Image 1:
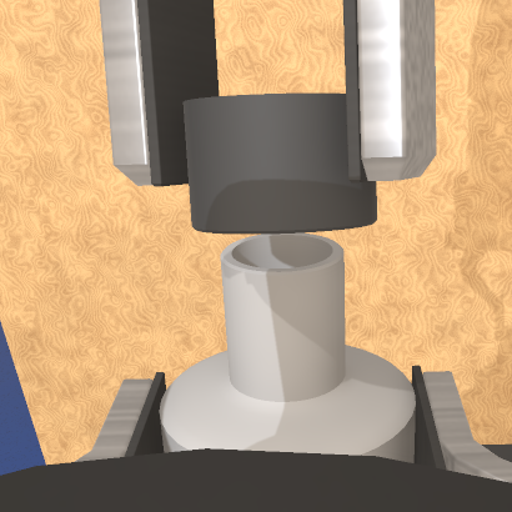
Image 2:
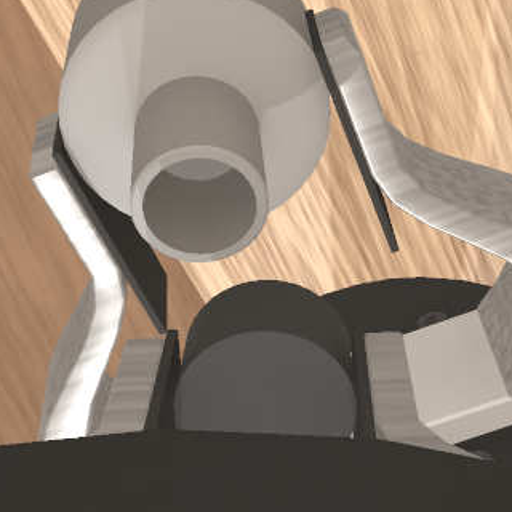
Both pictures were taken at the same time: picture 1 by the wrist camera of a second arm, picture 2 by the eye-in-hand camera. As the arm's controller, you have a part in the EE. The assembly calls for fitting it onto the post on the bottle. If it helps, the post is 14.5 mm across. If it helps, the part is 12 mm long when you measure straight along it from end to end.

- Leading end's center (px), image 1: (285, 225)
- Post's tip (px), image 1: (282, 250)
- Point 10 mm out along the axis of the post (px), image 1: (278, 166)
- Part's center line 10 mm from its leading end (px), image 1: (280, 119)
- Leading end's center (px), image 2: (268, 353)
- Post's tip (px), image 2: (200, 207)
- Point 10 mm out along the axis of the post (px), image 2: (202, 262)
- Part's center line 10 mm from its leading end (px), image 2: (265, 402)
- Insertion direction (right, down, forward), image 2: [-0.12, -0.60, 0.79]
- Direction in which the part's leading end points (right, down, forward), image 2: [-0.04, -0.43, 0.90]
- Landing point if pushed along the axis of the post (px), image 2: (263, 308)
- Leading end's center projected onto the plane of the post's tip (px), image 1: (288, 300)
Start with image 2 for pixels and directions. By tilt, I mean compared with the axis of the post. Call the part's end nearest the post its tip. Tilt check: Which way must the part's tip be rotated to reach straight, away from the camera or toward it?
The tip must be rotated 12° toward the camera.
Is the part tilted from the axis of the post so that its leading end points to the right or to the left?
Right
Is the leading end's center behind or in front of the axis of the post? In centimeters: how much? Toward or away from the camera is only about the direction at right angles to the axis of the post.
Behind, 1.40 cm
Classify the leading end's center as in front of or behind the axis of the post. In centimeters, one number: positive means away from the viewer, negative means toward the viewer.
1.40
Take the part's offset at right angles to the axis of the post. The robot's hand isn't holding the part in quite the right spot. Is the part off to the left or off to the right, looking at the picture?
It's off to the right.
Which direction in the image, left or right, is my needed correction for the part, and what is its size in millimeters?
Left, 6.1 mm
